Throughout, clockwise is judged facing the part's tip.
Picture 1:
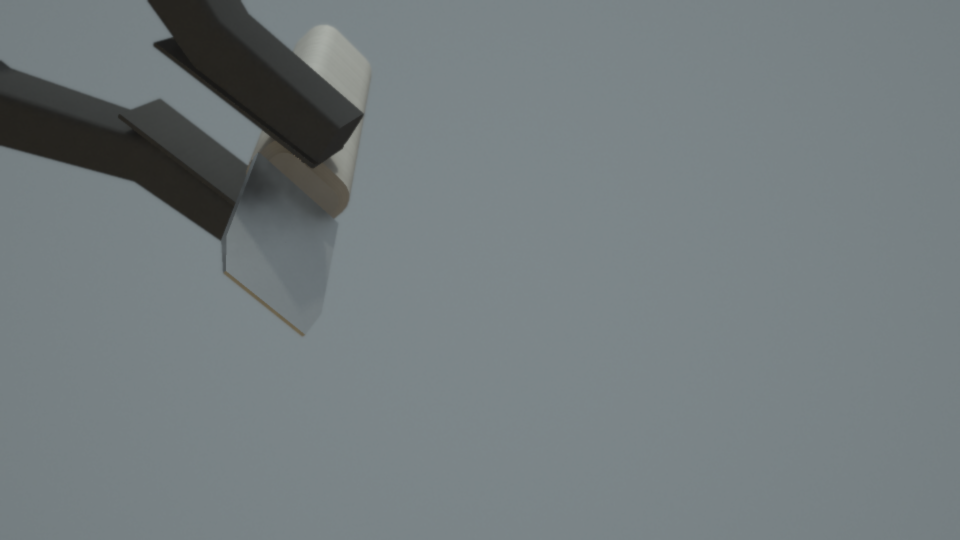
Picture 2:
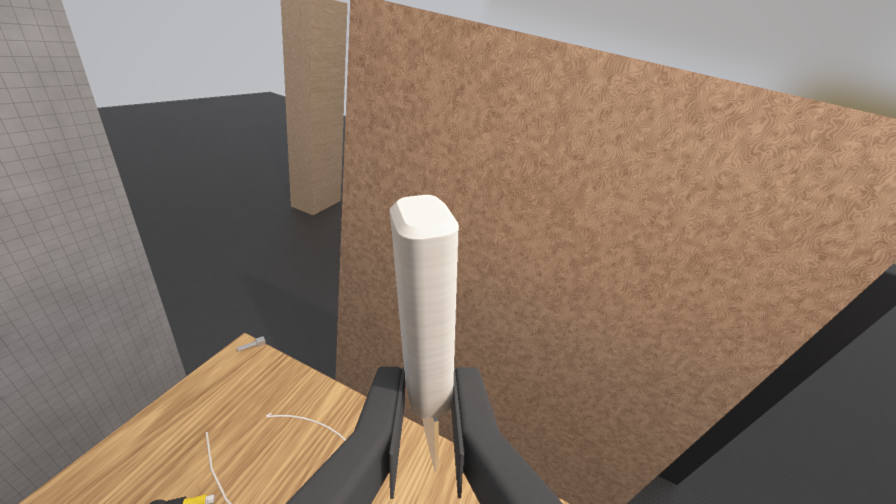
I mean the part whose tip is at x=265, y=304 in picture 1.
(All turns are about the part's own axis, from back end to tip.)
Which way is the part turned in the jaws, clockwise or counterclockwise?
Clockwise
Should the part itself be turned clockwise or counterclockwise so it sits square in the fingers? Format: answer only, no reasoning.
Counterclockwise
